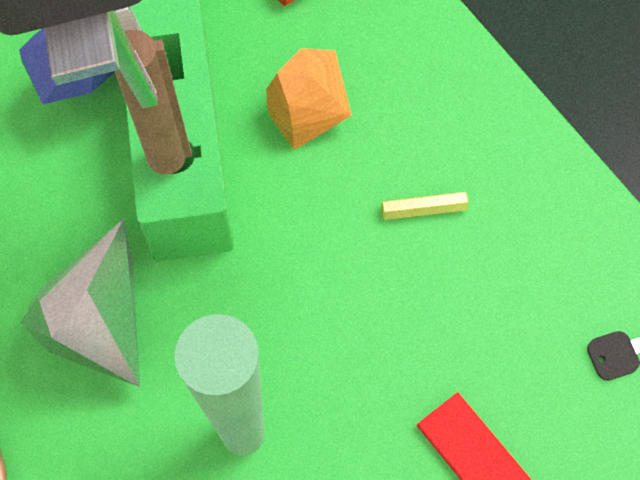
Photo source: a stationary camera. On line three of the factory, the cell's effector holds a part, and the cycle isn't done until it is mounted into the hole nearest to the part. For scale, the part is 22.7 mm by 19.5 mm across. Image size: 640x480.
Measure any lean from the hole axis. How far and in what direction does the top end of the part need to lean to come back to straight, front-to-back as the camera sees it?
2° away from the camera
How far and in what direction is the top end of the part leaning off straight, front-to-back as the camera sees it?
2° toward the camera
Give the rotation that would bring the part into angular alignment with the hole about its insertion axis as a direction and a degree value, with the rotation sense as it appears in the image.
clockwise 4 deg
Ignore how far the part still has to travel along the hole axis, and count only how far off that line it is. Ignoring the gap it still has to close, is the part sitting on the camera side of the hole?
Yes
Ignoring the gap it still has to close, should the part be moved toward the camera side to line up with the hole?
No
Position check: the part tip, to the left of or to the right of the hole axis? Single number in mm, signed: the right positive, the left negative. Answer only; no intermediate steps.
-4
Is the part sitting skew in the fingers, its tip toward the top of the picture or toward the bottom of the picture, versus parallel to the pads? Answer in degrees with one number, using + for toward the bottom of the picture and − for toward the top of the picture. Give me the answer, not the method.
-2
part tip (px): (166, 156)
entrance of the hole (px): (174, 154)
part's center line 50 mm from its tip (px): (151, 111)
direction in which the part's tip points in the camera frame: [0.00, 0.35, 0.94]
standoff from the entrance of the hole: 5 mm
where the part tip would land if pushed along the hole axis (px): (167, 160)
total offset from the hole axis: 5 mm
